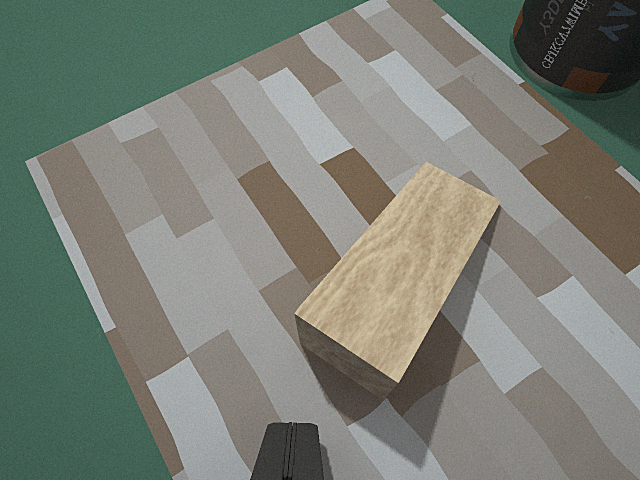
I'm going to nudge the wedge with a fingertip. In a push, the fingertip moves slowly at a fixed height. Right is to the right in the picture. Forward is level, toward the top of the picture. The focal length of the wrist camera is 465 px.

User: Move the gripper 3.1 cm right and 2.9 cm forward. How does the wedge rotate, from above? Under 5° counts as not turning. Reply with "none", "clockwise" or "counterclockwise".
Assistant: counterclockwise
